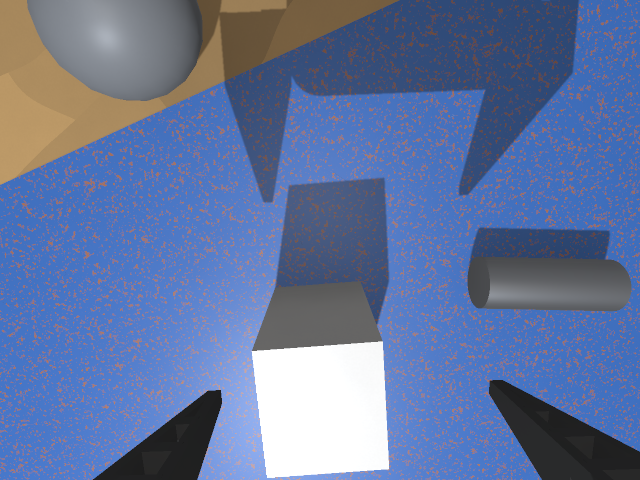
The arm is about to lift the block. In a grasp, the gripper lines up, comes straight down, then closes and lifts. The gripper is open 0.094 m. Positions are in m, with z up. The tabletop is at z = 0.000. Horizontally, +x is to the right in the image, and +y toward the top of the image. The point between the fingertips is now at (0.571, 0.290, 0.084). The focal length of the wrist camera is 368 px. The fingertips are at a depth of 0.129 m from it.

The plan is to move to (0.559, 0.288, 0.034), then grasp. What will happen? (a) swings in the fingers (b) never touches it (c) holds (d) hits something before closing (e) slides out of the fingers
c
